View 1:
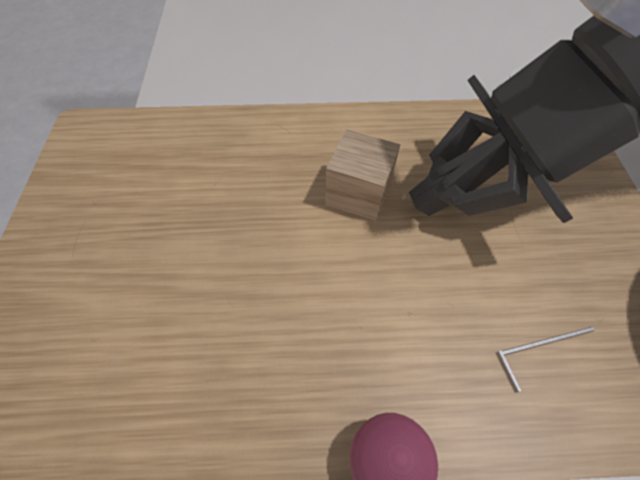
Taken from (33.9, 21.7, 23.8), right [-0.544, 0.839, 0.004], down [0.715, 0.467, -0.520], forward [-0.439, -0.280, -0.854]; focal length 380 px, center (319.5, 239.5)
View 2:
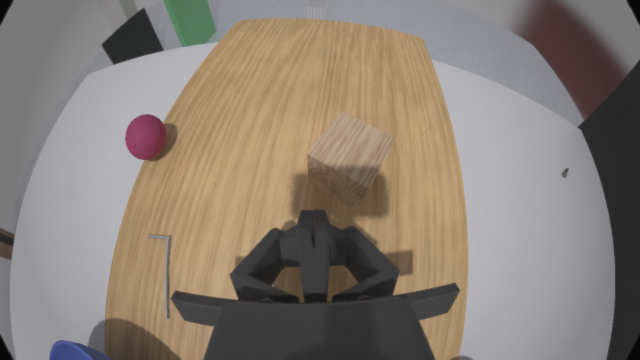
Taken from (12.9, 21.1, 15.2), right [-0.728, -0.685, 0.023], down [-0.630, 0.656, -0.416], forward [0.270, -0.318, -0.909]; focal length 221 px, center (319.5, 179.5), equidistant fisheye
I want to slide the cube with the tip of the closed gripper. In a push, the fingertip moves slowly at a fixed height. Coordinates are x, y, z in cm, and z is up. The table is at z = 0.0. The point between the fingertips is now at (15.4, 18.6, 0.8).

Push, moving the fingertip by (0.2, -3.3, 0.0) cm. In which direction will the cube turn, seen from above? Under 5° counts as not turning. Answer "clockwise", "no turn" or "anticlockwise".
anticlockwise

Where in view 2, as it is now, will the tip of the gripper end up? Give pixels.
(344, 188)
